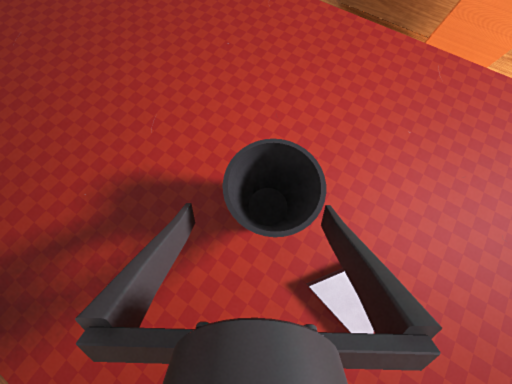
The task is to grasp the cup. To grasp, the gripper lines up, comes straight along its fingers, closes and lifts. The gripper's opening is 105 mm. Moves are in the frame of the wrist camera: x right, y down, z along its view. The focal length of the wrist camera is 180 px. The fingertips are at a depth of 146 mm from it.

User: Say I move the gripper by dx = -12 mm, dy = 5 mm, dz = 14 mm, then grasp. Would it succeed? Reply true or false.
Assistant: false
